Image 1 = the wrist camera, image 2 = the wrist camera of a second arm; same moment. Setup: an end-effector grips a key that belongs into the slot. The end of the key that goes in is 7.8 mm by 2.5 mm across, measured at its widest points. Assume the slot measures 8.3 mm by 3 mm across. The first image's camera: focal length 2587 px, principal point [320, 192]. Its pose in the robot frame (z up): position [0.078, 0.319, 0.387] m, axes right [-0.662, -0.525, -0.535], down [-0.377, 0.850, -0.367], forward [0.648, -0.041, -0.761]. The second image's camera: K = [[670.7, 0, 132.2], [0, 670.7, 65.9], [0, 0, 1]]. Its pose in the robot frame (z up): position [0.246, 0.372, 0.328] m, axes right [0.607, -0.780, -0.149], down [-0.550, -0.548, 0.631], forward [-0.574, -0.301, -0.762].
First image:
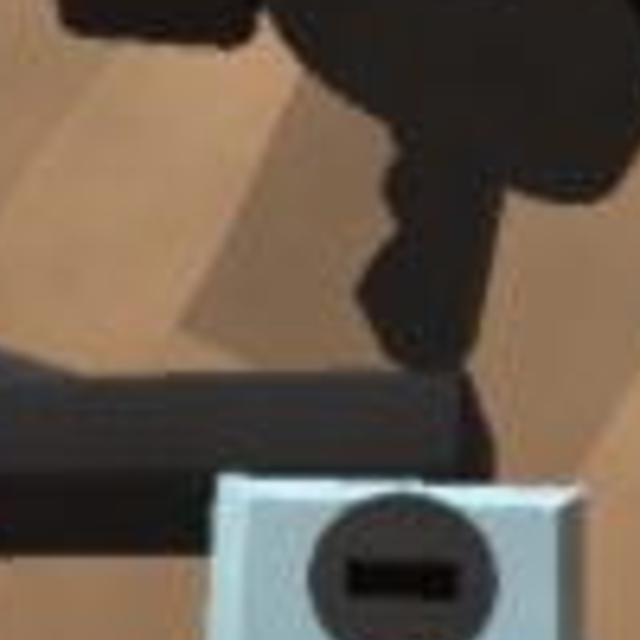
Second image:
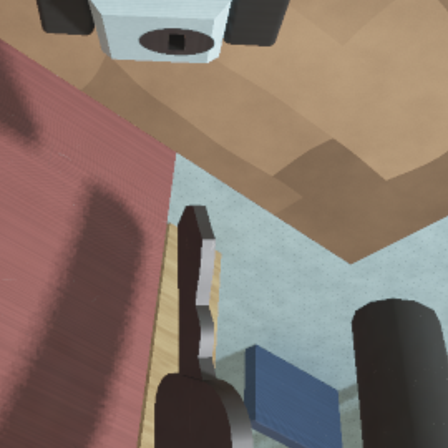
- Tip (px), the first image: [410, 352]
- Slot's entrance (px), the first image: [402, 579]
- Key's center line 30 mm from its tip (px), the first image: [450, 82]
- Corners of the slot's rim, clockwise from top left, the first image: [346, 558], [460, 562], [459, 601], [344, 597]
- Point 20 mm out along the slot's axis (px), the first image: [410, 471]
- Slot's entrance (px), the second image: [176, 42]
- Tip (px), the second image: [195, 205]
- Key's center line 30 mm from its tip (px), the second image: [198, 405]
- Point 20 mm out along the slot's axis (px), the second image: [171, 152]
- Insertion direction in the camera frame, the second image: [0.06, -0.95, 0.31]
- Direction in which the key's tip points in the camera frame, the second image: [0.01, -0.96, 0.27]
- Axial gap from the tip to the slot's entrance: 29 mm
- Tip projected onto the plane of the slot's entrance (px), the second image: [201, 42]
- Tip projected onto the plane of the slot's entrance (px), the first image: [399, 522]

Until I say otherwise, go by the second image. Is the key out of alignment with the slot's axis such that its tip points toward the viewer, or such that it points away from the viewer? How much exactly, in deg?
Toward, 2°

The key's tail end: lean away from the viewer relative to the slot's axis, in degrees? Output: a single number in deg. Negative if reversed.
2

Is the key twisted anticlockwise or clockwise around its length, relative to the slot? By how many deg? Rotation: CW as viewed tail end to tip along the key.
Clockwise, 30°

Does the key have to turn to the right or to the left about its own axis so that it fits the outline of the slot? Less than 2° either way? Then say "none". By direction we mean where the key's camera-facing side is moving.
Left

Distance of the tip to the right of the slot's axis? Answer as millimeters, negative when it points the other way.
4

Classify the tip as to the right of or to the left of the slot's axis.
Right

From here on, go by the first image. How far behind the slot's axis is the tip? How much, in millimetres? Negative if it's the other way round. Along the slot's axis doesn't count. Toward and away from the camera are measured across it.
4
